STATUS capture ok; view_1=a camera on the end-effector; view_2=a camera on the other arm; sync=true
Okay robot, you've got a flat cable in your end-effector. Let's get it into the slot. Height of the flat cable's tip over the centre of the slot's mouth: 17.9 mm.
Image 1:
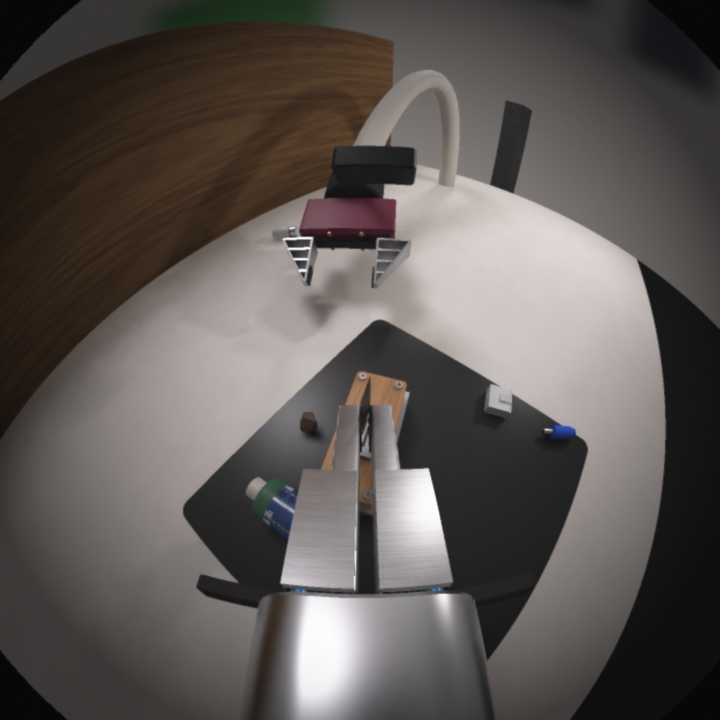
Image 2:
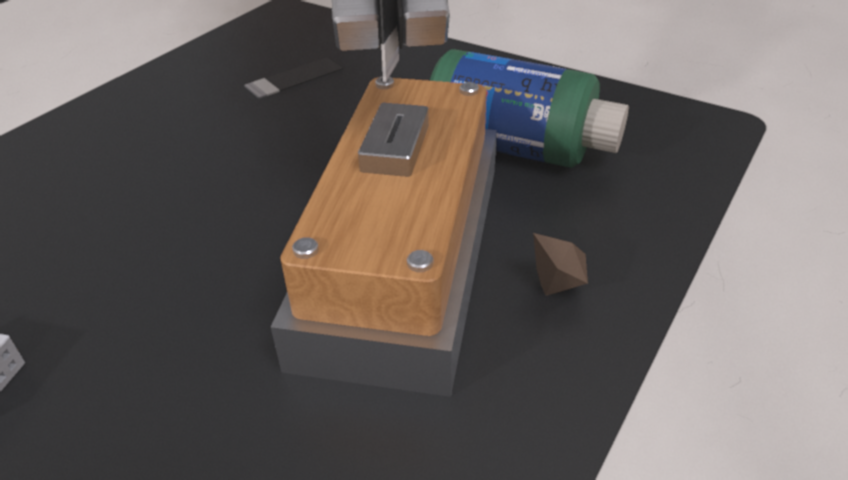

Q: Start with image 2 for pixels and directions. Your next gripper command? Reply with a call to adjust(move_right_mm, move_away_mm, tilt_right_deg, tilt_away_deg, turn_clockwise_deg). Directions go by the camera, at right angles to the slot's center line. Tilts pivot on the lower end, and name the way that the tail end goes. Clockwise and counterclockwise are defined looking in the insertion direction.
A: adjust(0.1, 0.2, -1, -3, -1)
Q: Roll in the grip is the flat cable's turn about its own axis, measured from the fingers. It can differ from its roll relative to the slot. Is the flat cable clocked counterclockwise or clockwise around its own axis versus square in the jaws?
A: clockwise
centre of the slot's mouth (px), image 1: [366, 436]
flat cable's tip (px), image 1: [366, 424]
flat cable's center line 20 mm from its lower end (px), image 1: [366, 410]
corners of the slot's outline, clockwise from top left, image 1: [368, 425], [370, 426], [364, 446], [361, 446]
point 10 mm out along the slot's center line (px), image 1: [366, 429]
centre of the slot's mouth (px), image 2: [394, 128]
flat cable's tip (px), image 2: [391, 70]
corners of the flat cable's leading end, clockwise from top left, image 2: [396, 59], [398, 59], [386, 81], [383, 81]
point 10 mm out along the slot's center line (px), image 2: [392, 96]
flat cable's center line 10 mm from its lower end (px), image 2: [389, 33]
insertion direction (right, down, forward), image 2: [0.02, 0.76, 0.65]
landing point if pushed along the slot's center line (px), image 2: [394, 128]
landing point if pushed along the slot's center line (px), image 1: [366, 435]
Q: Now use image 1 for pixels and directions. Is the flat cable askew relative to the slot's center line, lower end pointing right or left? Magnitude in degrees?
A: 1 degree right
